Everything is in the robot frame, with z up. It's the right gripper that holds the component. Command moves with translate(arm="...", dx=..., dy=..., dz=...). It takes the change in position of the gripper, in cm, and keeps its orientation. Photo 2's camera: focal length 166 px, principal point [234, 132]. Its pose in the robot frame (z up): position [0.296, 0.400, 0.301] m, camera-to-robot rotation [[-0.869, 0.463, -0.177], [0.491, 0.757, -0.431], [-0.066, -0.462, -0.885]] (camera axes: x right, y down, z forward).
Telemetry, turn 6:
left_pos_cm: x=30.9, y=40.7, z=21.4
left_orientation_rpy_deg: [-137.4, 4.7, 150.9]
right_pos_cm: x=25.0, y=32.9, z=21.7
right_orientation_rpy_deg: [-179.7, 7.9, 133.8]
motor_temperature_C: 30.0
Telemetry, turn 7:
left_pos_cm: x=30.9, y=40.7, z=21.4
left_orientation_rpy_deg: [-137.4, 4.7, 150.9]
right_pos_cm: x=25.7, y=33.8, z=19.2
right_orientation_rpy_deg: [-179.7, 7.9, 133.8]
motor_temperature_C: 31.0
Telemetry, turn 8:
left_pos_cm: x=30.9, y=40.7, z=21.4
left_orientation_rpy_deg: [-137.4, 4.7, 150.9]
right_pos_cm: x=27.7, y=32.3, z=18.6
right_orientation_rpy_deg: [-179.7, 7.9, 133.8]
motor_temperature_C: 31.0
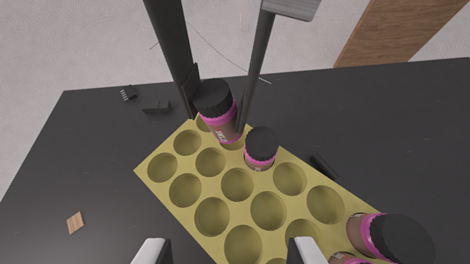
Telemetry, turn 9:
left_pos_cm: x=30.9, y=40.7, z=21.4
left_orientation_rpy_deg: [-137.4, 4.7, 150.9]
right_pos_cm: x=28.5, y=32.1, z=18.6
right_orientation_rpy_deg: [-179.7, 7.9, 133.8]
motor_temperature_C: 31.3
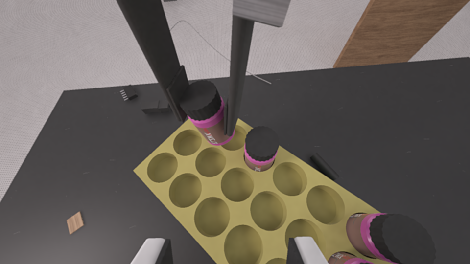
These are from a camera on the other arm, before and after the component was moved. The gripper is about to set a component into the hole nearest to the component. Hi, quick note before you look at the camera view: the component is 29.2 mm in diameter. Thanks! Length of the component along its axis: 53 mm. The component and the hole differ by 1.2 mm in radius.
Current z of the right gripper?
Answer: 18.6 cm
